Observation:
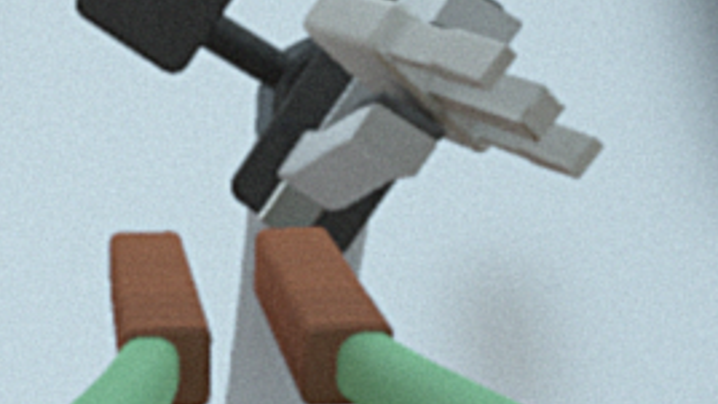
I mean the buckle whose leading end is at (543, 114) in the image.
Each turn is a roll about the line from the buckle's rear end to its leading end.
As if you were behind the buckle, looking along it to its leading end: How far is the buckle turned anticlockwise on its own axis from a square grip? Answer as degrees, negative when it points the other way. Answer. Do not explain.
5
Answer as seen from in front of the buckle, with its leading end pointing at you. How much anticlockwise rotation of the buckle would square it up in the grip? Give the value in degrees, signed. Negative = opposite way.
5
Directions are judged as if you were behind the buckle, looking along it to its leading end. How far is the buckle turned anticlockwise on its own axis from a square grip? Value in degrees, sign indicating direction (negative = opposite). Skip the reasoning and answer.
5
